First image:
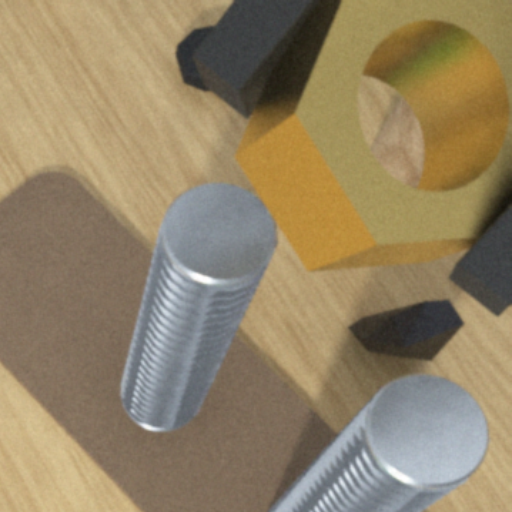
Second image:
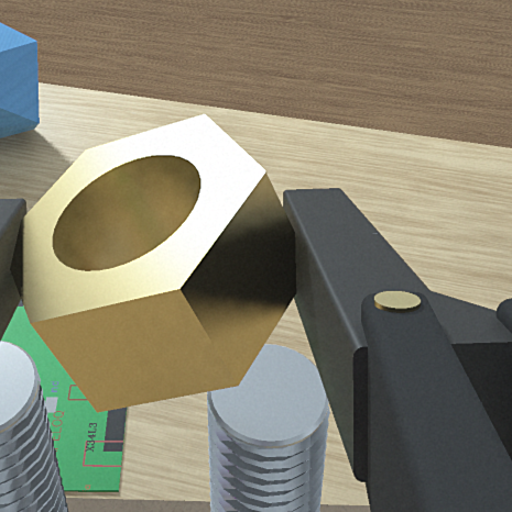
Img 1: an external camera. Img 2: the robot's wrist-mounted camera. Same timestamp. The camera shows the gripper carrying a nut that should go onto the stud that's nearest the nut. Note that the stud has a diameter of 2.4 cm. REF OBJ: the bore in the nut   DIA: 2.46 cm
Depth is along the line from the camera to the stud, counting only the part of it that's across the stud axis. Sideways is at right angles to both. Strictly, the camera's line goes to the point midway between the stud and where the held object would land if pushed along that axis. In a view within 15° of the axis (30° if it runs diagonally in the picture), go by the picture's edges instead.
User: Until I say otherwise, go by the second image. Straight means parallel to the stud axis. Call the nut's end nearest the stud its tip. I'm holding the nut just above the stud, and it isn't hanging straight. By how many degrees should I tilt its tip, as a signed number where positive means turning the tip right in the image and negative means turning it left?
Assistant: -21°
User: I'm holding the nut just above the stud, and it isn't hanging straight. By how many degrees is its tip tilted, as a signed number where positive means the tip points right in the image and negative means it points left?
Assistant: 21°
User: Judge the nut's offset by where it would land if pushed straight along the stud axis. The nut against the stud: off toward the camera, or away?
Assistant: toward the camera
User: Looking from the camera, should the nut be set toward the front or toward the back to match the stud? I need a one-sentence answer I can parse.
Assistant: It should be set toward the back.
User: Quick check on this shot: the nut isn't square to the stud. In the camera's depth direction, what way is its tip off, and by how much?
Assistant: Toward the camera, 2°
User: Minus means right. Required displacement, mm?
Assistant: -15 mm
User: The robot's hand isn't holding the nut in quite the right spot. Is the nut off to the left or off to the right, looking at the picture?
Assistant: It's off to the left.
